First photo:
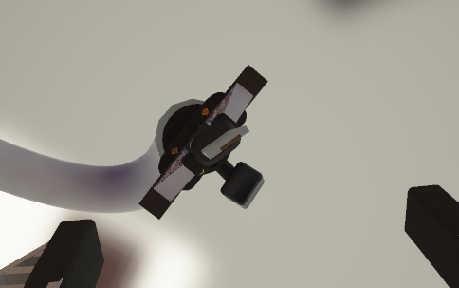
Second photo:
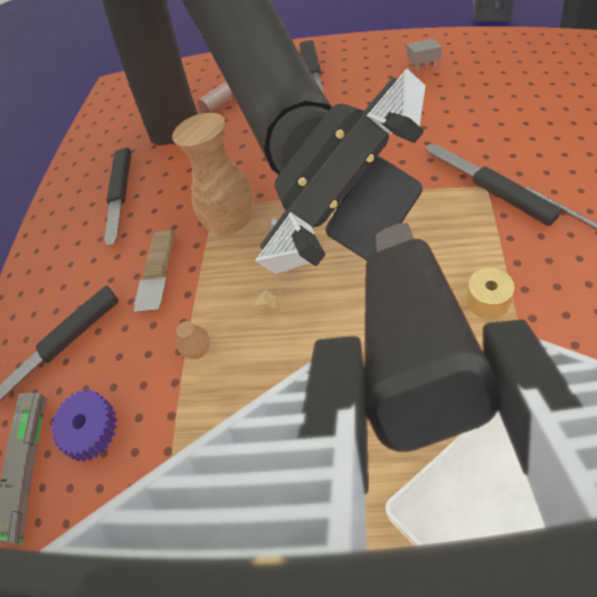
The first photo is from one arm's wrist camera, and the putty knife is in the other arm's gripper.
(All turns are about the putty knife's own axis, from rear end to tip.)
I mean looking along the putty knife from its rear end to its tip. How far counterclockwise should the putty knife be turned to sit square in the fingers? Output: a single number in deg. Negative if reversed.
-16
